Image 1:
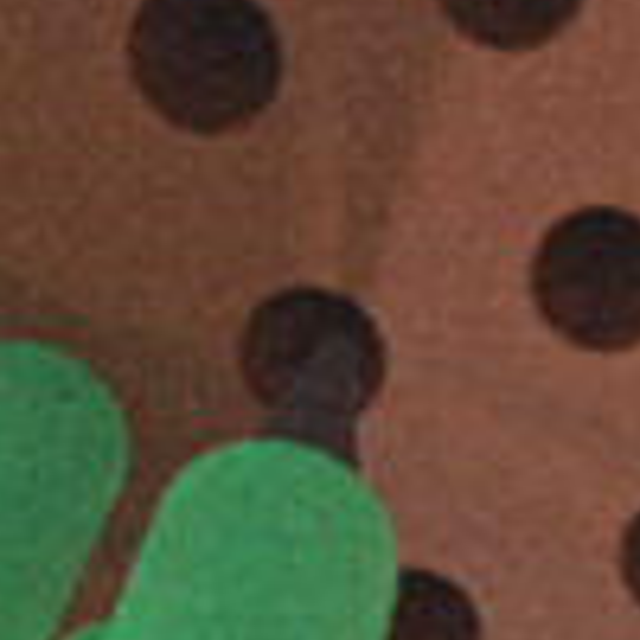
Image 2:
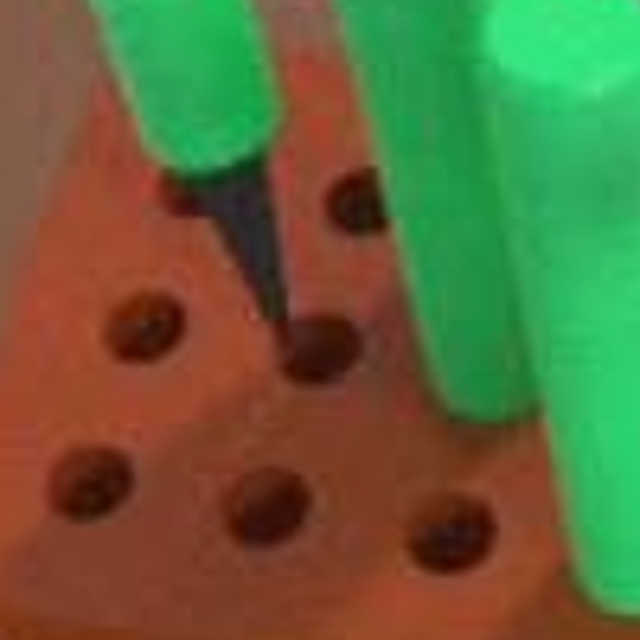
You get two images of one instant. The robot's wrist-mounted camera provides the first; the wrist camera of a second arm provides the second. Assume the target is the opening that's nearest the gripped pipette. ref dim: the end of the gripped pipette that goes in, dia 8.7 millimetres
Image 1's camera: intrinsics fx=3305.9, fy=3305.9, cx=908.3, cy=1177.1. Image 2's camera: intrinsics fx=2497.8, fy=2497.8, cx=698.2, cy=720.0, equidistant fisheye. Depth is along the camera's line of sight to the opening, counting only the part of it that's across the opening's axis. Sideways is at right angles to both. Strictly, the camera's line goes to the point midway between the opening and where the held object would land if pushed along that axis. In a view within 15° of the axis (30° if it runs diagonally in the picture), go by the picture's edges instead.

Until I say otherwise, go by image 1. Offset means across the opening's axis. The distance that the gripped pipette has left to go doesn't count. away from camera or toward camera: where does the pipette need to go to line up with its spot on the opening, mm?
away from camera, 2.3 mm
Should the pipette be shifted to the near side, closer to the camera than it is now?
No
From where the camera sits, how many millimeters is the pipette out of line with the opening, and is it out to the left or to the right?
1.3 mm, to the right
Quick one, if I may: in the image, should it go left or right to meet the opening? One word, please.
left
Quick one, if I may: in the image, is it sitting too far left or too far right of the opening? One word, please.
right
